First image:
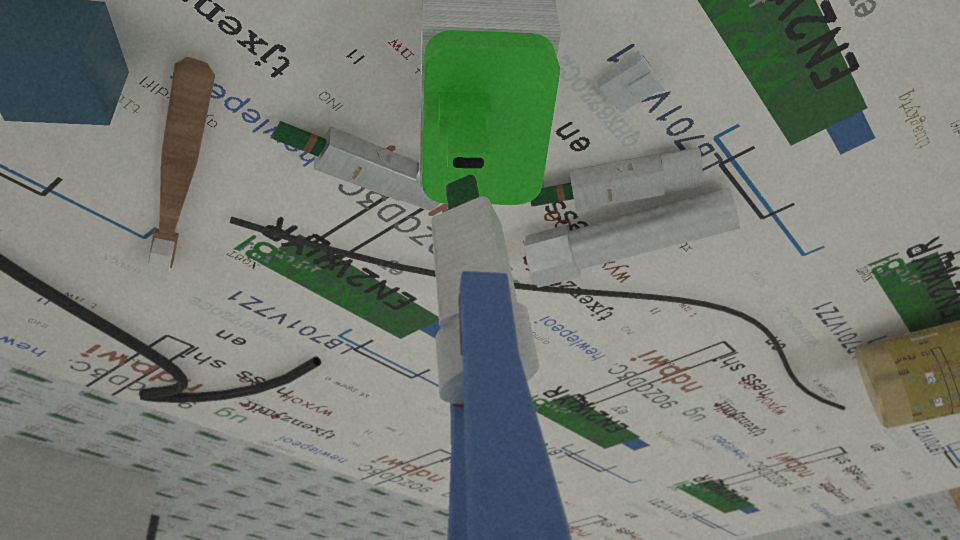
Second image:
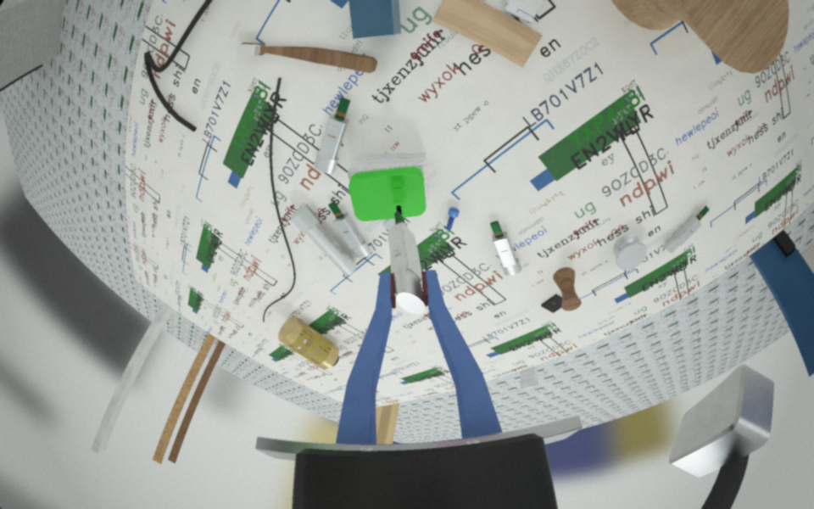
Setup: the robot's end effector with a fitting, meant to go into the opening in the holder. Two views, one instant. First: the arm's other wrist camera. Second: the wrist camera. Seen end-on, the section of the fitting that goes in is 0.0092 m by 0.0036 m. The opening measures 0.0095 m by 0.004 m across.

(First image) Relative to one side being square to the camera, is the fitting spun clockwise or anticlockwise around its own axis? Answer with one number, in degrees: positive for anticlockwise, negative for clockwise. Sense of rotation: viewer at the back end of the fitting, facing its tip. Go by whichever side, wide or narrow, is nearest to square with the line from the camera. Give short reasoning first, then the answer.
Across its tip, its midline runs from (447, 189) to (474, 177)
Square to the camera, that would run from (446, 185) to (475, 181)
So it's rolled about 18° anticlockwise
So: 18
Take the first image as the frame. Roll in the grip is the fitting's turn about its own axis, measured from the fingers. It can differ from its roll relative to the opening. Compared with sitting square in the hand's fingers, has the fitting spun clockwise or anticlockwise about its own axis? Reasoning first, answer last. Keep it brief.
Across its tip, its midline runs from (447, 189) to (474, 177)
Square in the fingers, that would run from (446, 183) to (475, 184)
So it's rolled about 30° anticlockwise
So: anticlockwise
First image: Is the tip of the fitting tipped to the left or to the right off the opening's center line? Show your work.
Tip at (461, 183)
30 mm back along its center line: (469, 246)
If it were straight, that would be at (466, 251)
The difference has a component of 3.9 px to the right
At about 3.84 px/mm, that's 3.9 / 3.84 = 1.0 mm
Its back end leans asin(1.0 / 30) = 2° that way, so its tip points to the left
So: left
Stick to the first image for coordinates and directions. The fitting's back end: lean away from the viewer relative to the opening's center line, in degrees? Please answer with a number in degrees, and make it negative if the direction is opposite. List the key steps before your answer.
Tip at (461, 183)
30 mm back along its center line: (469, 246)
If it were straight, that would be at (466, 251)
The difference has a component of 5.2 px toward the viewer
At about 2.88 px/mm, that's 5.2 / 2.88 = 1.8 mm
Its back end leans asin(1.8 / 30) = 3° that way, so its tip points away from the viewer
So: -3
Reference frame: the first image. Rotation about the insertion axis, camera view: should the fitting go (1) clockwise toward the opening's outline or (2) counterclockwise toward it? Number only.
1
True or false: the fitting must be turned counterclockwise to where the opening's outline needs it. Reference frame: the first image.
False
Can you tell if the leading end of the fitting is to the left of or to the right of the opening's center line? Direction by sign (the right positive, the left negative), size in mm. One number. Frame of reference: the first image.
-2.7
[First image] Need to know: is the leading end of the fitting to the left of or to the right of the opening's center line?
left
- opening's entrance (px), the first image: (468, 162)
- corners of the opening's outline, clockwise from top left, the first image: (453, 157), (484, 157), (483, 168), (452, 168)
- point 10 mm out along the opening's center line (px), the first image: (470, 182)
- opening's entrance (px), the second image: (399, 210)
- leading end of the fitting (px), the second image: (399, 216)
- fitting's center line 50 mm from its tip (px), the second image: (406, 267)
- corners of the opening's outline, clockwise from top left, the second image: (395, 205), (401, 204), (402, 215), (397, 215)
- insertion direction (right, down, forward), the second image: [-0.04, -0.69, 0.73]
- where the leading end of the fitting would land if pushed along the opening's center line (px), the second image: (399, 207)
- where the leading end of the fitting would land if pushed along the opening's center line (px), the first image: (459, 162)
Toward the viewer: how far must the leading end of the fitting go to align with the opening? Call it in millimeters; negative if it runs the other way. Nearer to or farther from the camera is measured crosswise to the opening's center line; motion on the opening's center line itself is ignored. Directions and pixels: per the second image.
-2.8
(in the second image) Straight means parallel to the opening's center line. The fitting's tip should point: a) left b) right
b
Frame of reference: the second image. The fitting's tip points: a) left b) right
a
